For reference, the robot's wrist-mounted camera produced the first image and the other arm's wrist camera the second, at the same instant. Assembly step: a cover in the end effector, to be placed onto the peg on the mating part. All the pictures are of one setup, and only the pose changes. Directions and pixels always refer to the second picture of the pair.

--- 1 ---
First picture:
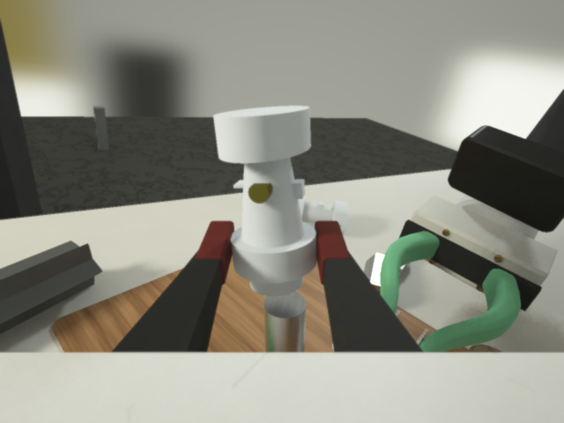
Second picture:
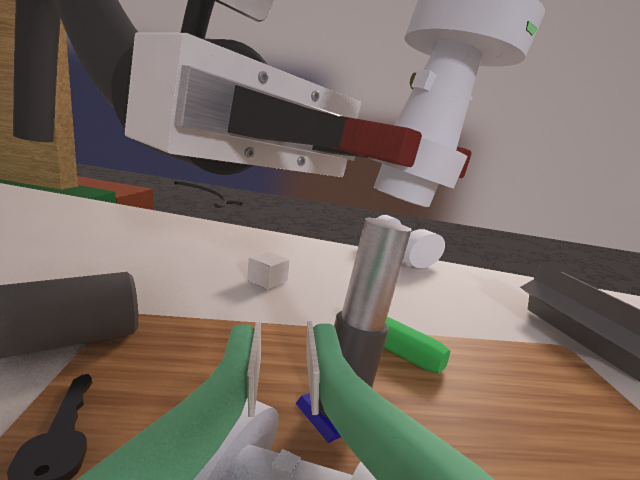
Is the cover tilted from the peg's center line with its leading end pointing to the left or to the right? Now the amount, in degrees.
6.6° left
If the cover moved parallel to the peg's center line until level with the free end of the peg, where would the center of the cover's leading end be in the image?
(393, 224)
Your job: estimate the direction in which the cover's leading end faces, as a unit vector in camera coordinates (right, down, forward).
[-0.32, 0.91, 0.24]

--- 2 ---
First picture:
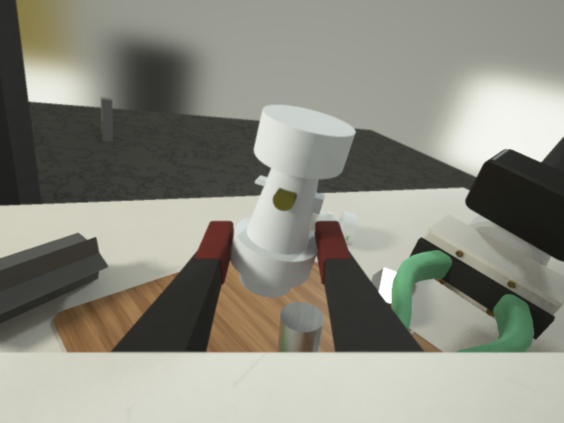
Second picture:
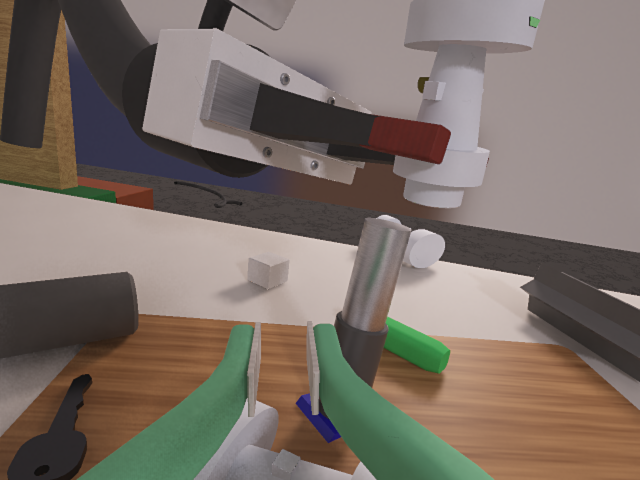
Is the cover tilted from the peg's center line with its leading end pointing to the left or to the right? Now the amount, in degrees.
4.7° right
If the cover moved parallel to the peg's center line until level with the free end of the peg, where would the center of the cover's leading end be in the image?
(423, 228)
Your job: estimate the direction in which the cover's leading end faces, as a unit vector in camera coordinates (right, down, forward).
[-0.09, 0.93, 0.36]

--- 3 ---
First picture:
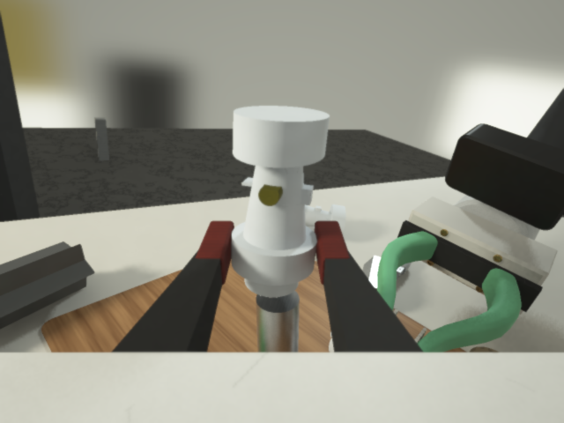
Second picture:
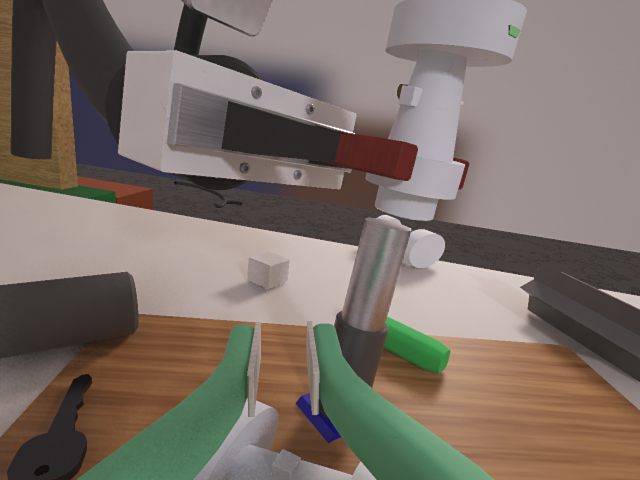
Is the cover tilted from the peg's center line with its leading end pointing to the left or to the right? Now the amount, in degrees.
0.9° right
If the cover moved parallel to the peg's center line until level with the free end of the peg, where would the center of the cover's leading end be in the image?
(399, 226)
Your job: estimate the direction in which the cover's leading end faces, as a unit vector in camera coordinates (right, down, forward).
[-0.18, 0.94, 0.30]
